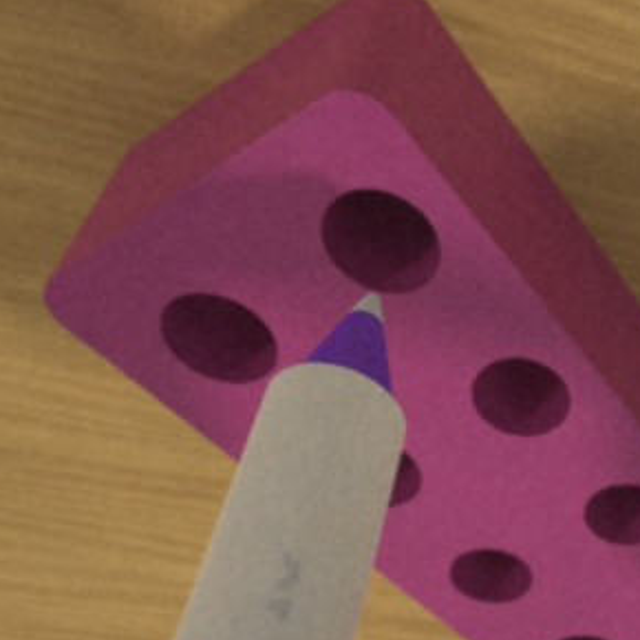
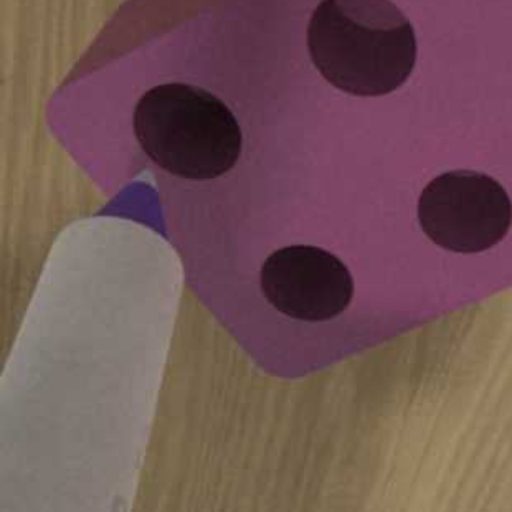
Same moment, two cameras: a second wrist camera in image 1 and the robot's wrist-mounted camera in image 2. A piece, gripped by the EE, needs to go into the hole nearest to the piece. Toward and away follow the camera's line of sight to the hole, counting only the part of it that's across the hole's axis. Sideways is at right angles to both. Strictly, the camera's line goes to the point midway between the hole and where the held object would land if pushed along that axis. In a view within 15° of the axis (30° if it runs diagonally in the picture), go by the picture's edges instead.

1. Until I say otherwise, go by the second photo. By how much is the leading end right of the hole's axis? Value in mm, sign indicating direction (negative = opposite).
-2.2

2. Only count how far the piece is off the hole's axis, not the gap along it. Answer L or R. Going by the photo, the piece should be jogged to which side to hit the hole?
R

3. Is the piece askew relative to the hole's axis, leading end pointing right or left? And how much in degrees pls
5° left

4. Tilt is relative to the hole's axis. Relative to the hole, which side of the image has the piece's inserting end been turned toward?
Left

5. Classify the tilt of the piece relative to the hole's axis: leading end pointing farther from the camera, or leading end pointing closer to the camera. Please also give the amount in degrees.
1° closer

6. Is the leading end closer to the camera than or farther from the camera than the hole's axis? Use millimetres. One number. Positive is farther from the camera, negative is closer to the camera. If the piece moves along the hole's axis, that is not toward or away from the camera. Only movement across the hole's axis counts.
-0.4

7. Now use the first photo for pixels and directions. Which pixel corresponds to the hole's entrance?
(381, 243)

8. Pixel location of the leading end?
(373, 298)

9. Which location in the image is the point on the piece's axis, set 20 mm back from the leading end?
(338, 412)

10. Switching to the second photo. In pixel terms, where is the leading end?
(147, 174)

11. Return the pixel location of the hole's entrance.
(188, 132)

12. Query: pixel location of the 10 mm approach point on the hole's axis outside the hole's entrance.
(172, 165)

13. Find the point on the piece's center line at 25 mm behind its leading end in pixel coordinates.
(111, 291)

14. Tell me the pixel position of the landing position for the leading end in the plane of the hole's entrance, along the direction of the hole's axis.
(173, 123)

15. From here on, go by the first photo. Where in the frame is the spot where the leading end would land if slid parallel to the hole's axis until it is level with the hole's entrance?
(389, 231)
